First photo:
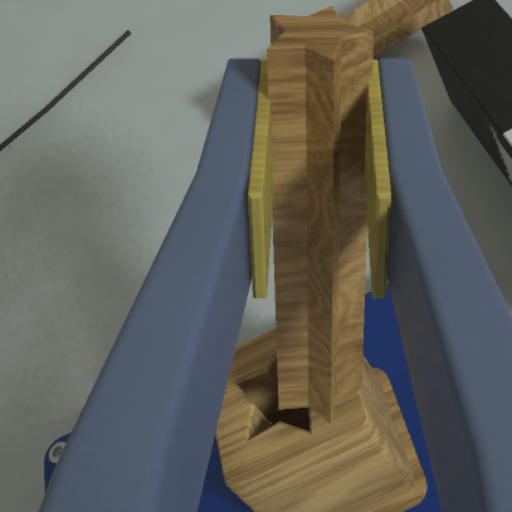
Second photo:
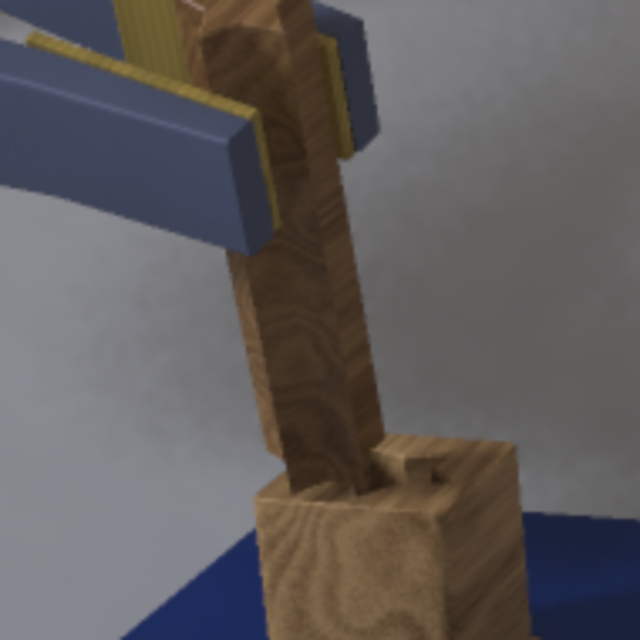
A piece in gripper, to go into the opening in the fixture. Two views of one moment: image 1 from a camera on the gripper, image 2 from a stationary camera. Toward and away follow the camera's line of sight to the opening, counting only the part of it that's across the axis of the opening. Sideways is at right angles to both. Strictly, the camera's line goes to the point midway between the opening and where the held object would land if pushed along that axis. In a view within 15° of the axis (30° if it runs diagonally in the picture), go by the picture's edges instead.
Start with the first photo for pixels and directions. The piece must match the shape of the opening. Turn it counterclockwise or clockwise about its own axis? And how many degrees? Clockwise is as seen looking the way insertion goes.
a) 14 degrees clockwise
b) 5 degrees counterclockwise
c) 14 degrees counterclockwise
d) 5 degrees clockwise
c

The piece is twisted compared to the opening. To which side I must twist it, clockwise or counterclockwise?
Counterclockwise

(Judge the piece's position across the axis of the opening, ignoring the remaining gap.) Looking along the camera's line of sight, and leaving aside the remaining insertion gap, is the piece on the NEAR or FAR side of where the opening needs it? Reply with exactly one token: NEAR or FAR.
NEAR

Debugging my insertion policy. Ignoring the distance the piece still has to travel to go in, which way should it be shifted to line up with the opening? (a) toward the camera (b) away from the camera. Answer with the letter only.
b

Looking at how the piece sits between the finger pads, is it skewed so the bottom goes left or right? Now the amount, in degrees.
0 degrees

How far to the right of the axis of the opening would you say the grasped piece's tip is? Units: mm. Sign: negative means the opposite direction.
5.8

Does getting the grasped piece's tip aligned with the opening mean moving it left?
yes
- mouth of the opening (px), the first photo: (280, 390)
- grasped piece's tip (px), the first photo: (316, 388)
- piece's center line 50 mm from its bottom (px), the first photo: (315, 193)
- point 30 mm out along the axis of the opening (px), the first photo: (220, 318)
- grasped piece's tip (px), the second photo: (327, 459)
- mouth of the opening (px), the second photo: (387, 469)
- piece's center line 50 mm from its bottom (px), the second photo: (277, 194)
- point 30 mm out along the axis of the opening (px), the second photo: (369, 277)
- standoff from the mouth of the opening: 4.1 mm
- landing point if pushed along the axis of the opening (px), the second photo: (330, 485)
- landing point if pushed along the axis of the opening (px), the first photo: (323, 397)
